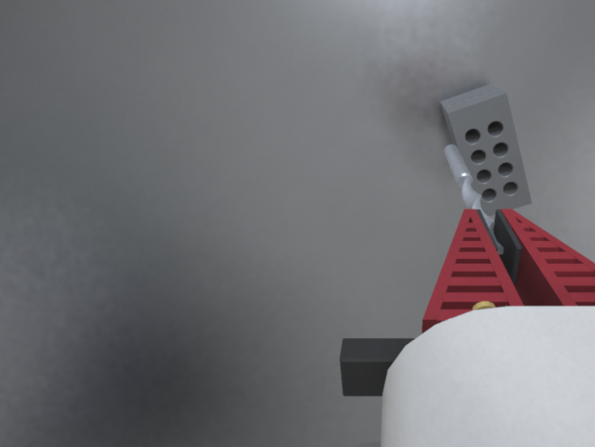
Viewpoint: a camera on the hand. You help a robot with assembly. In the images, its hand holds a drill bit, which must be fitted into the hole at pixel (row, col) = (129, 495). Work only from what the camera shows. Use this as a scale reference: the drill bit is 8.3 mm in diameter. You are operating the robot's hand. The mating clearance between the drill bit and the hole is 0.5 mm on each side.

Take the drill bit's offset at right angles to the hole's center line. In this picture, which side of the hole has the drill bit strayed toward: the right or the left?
It has strayed toward the left.
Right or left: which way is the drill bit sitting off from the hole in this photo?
left
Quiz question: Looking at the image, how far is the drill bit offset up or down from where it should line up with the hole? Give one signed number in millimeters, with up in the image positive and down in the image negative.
-12.0 mm
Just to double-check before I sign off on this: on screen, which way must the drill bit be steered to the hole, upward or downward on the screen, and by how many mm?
Upward, 12.0 mm
